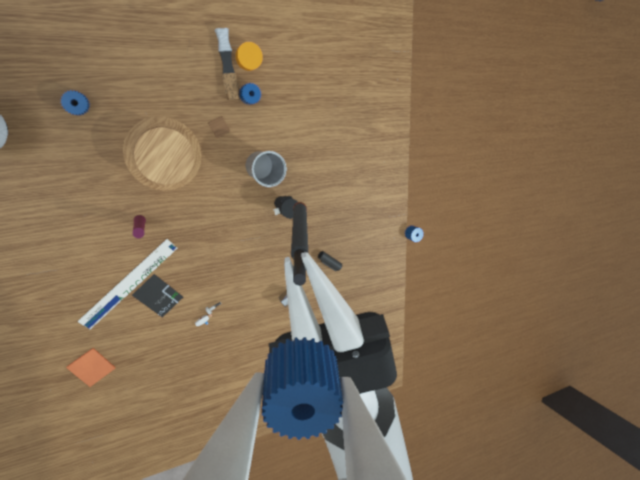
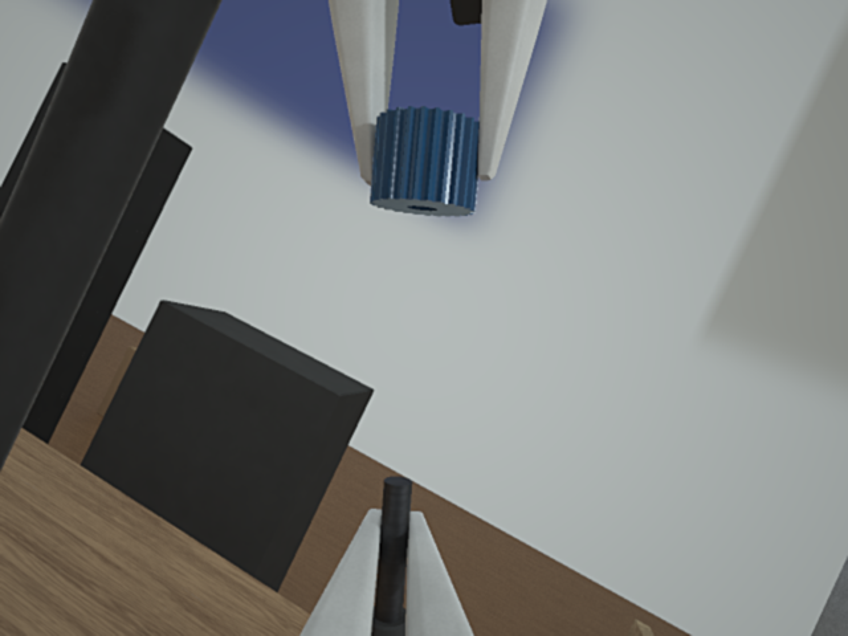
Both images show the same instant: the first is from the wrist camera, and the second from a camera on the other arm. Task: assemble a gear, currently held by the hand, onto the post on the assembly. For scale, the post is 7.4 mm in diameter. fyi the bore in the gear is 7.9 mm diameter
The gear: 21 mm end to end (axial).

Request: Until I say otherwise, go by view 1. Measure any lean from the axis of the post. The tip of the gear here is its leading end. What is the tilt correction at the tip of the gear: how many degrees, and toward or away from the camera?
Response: 4° away from the camera

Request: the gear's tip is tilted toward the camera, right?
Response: yes

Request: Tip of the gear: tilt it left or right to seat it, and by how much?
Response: Right by 2°

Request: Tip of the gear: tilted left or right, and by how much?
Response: Left by 2°

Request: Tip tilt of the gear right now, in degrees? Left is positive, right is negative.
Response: +2°

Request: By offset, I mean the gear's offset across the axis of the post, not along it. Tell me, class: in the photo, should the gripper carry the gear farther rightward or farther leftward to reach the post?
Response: It should carry it farther leftward.

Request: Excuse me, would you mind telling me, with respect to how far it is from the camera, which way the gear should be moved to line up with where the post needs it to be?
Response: Farther from the camera

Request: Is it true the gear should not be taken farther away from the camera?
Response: No
